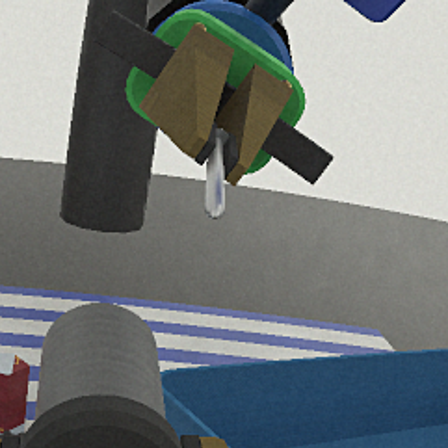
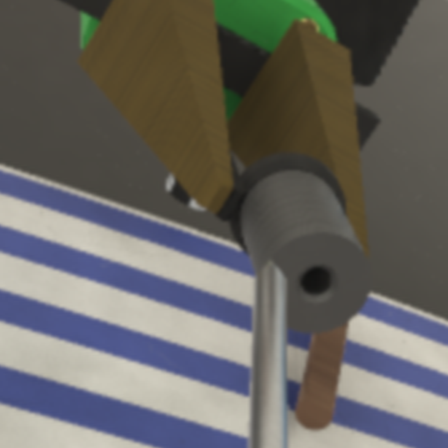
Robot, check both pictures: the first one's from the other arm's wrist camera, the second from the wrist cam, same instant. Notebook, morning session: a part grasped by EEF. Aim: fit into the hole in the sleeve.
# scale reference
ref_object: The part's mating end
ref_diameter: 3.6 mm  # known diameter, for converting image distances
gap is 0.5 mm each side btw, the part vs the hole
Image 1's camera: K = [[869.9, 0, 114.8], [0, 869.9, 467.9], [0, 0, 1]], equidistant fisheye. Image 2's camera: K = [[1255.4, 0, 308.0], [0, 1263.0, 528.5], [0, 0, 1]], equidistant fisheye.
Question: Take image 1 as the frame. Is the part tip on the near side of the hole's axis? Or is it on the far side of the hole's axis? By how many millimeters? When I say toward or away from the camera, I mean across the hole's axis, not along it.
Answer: Near side, 5.7 mm

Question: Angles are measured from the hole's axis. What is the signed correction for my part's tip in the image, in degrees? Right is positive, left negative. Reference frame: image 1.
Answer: 6°

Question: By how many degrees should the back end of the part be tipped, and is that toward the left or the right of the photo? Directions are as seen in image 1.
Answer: 6°, toward the left.

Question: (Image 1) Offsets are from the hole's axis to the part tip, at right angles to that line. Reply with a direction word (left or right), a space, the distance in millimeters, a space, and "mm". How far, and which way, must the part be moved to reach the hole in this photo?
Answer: left 20.5 mm

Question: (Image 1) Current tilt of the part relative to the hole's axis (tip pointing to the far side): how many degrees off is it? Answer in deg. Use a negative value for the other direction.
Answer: -6

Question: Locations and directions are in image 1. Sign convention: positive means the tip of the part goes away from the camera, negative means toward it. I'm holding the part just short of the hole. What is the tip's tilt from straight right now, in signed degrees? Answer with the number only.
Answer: -6
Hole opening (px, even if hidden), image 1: (99, 354)
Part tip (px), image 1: (214, 217)
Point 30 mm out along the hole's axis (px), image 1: (98, 268)
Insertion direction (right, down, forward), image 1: [0.02, 0.60, -0.80]
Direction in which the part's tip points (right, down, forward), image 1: [-0.11, 0.53, -0.84]
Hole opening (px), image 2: (317, 283)
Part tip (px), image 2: (270, 262)
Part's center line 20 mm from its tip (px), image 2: (269, 347)
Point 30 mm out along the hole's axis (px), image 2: (361, 391)
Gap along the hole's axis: 30.0 mm
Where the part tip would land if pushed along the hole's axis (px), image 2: (237, 169)
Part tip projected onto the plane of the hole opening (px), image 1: (241, 294)
